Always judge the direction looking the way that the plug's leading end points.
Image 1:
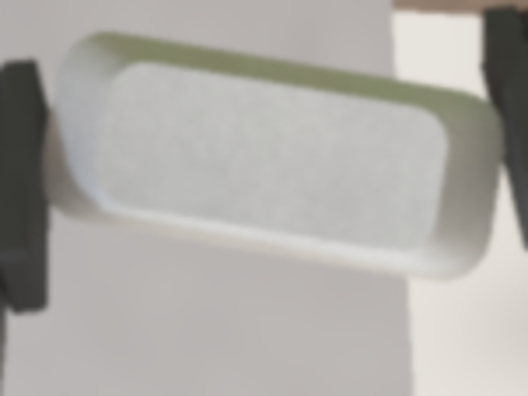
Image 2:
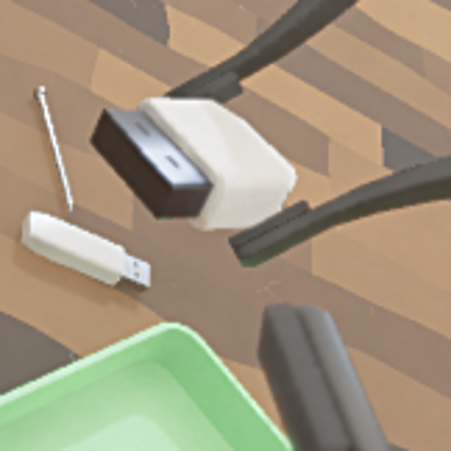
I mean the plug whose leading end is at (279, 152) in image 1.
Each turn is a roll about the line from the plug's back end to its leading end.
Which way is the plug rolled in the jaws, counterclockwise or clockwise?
clockwise
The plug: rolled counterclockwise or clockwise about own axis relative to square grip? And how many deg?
clockwise, 16°
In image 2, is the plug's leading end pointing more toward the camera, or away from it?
toward
